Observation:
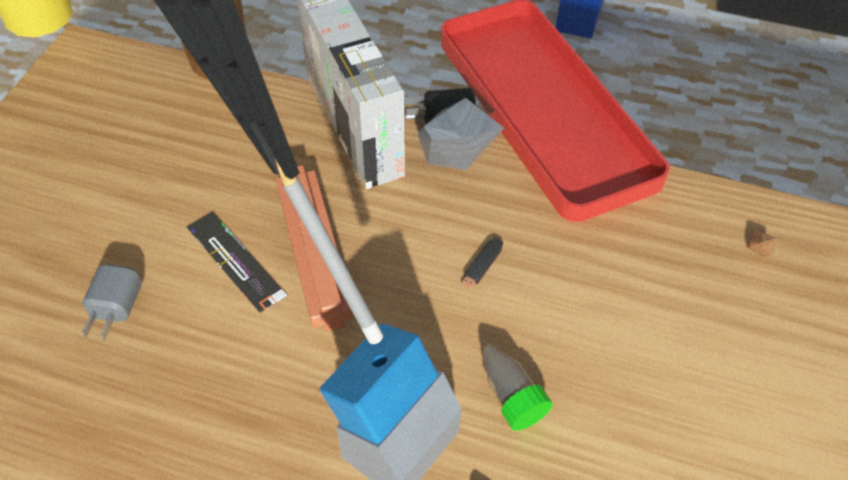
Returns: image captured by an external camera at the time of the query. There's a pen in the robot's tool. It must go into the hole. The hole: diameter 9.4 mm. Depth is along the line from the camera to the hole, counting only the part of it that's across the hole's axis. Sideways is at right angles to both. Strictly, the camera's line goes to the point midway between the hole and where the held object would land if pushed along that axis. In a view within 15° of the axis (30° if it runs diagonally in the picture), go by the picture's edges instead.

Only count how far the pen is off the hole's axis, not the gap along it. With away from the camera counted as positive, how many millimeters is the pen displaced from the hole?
1.8 mm
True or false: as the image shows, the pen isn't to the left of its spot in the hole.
True
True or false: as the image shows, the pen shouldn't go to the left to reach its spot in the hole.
False
